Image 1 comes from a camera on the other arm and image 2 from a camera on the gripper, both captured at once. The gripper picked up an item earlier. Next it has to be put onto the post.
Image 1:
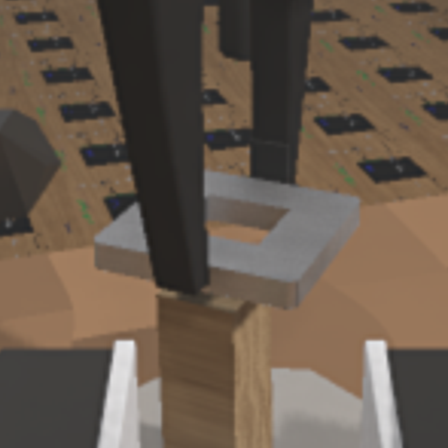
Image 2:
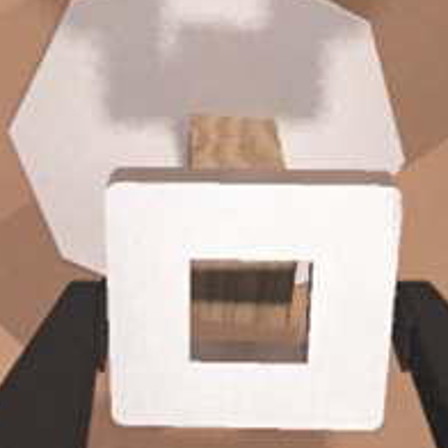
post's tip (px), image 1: [214, 284]
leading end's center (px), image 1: [231, 244]
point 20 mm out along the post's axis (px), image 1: [213, 214]
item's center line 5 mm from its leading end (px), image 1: [232, 227]
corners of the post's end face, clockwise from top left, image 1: [156, 294], [197, 257], [271, 274], [233, 313]
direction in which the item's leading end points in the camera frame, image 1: [-0.02, 0.93, 0.36]
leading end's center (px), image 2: [248, 291]
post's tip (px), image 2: [242, 278]
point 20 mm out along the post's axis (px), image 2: [248, 336]
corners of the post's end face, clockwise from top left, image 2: [193, 227], [302, 235], [288, 326], [184, 319]
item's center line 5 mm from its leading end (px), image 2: [249, 305]
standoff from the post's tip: 0.013 m
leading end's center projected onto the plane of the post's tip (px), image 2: [244, 256]
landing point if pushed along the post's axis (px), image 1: [232, 288]

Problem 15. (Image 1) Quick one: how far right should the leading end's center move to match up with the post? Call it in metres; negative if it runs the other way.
-0.005

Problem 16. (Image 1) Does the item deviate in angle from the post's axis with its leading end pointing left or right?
left

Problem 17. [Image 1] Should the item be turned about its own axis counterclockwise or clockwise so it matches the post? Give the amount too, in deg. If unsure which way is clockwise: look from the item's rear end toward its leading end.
5° clockwise

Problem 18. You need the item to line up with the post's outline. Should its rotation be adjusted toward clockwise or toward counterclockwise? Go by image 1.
It should be adjusted toward clockwise.

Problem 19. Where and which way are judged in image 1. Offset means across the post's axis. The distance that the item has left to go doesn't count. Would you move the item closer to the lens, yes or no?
No

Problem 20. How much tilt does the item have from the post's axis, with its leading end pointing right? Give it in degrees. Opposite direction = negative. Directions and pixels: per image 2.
+2

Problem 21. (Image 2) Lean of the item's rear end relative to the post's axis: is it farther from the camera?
no
